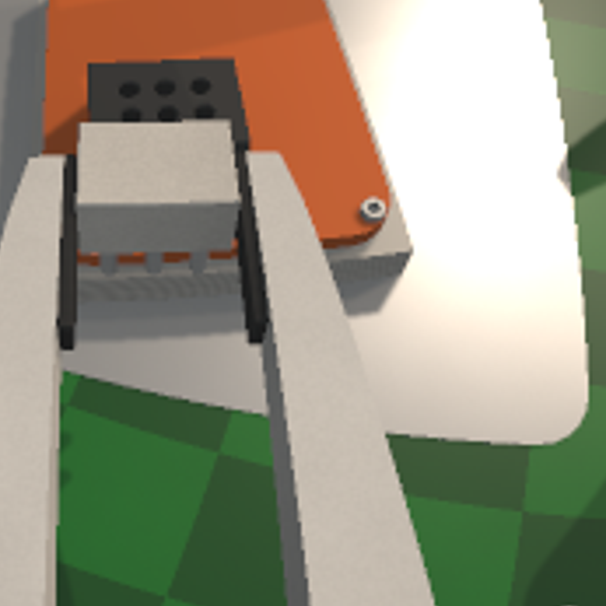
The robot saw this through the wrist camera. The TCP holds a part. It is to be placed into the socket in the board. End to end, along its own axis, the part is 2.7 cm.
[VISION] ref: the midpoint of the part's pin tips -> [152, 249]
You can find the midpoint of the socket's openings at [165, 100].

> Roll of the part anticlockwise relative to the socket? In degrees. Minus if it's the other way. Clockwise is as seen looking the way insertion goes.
-2
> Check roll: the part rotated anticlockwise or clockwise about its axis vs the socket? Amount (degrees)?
clockwise, 2°
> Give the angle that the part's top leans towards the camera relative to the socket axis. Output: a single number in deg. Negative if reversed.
0
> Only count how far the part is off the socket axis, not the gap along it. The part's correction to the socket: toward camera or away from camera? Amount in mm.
Away from camera, 41.2 mm.
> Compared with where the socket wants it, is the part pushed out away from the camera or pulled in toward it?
Pulled in
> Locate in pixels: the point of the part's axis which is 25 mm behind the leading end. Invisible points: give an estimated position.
[155, 168]
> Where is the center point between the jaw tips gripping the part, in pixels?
[154, 167]
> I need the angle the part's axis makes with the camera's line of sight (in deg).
32°
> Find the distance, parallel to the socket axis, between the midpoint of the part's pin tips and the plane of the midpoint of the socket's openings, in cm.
0.37 cm
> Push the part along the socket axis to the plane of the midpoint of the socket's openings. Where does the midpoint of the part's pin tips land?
[152, 260]
